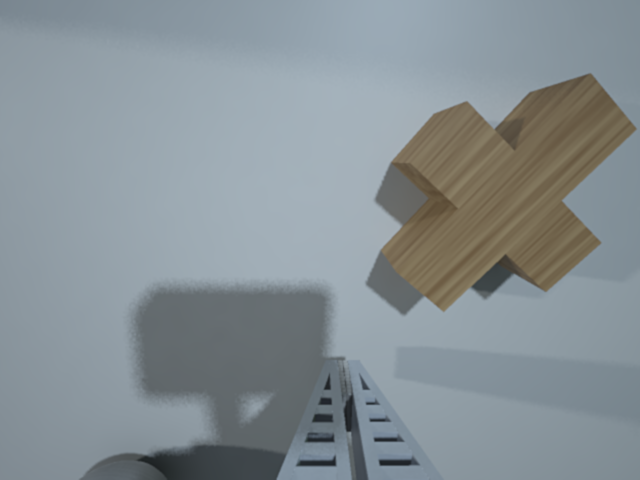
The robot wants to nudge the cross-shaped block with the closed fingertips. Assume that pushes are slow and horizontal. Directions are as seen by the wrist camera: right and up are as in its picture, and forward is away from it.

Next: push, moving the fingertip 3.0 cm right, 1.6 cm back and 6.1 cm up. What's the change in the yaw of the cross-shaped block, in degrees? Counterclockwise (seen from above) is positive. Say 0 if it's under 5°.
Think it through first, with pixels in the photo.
The push goes from (341, 377) to (437, 210).
In the photo, it goes mostly up.
The center of mass is at (487, 199). Projected to the push's height, it's at (492, 200).
The push's line passes left of the center of mass.
Pushing up, left of the center of mass, turns it clockwise.
Answer: -20
